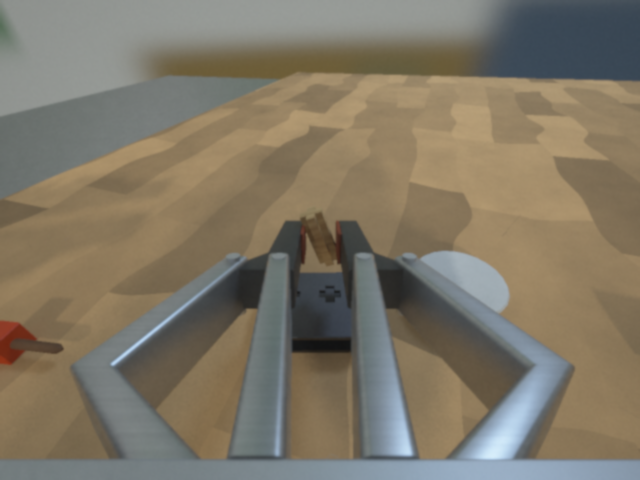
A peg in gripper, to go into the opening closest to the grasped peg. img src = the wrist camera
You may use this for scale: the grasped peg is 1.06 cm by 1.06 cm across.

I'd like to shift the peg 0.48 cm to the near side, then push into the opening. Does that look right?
No. Swing the peg's top 17° right and 3° to the near side, pivoting on its bottom. Then make that move, and slide it straight in.

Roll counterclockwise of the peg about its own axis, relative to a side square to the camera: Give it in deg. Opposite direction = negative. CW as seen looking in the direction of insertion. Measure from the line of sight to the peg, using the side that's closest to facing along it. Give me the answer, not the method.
-13
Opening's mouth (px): [329, 293]
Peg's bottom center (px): [329, 259]
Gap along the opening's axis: 2.13 cm
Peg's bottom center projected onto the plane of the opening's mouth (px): [330, 287]
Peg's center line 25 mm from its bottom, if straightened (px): [329, 218]
